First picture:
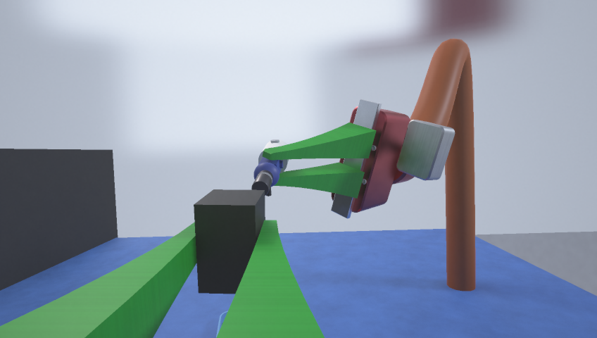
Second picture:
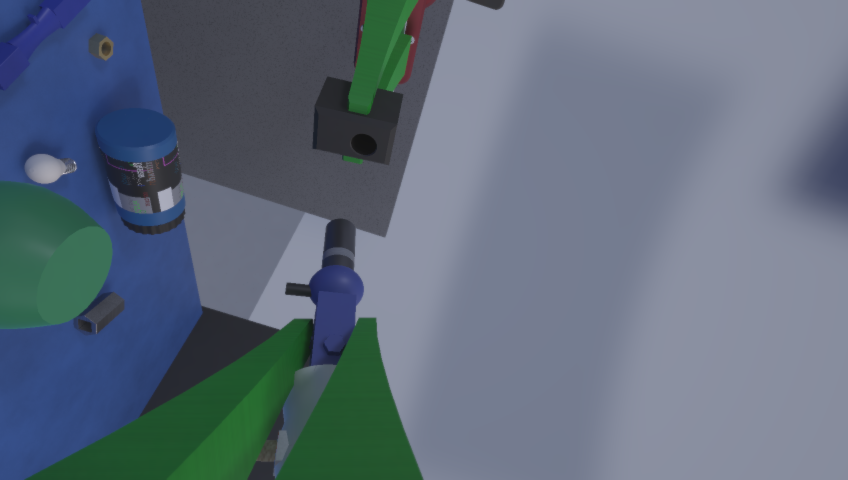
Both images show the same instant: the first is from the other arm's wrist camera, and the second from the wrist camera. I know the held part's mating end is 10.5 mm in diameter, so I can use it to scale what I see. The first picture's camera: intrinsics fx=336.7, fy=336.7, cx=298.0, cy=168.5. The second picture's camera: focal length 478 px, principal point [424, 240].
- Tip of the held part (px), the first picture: [260, 189]
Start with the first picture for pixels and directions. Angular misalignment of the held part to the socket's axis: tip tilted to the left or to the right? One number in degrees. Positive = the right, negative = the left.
-1
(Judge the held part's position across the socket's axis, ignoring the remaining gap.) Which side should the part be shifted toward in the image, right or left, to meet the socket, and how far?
Left, 1.8 mm
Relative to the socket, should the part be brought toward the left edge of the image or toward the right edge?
It should be brought toward the left edge.
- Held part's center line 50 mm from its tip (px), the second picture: [331, 357]
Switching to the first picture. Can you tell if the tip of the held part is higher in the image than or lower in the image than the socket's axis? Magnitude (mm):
Higher, 0.2 mm
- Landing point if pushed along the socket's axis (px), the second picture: [364, 142]
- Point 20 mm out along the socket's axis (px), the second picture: [355, 174]
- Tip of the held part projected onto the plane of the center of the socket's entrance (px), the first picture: [241, 215]
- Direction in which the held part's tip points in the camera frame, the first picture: [-0.06, 0.30, -0.95]
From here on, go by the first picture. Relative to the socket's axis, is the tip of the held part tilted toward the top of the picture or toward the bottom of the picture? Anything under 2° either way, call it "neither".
Down
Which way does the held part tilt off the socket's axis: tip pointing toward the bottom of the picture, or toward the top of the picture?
Down
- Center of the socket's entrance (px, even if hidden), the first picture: [237, 215]
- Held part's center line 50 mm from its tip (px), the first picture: [271, 164]
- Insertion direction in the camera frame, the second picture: [0.07, -0.73, 0.68]
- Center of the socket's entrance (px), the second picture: [363, 145]
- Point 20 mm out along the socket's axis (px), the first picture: [246, 203]
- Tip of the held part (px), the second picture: [340, 228]
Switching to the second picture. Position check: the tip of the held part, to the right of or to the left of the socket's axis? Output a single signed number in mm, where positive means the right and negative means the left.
0.1
